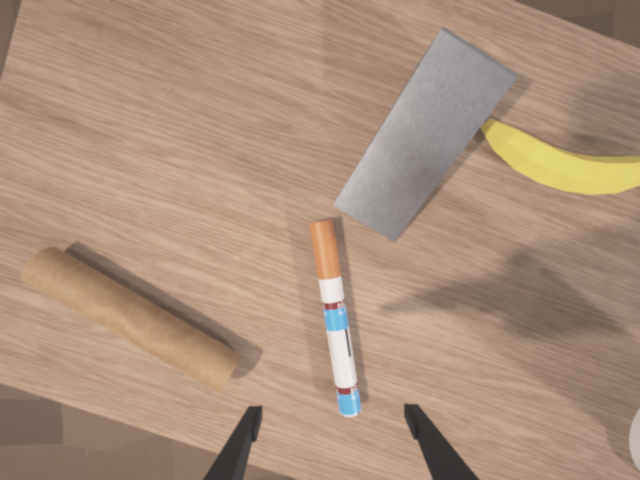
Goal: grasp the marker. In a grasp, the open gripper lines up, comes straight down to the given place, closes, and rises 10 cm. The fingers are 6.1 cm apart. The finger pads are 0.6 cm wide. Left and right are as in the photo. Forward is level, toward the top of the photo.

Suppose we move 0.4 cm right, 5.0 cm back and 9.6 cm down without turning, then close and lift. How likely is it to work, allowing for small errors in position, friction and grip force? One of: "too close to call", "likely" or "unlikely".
too close to call
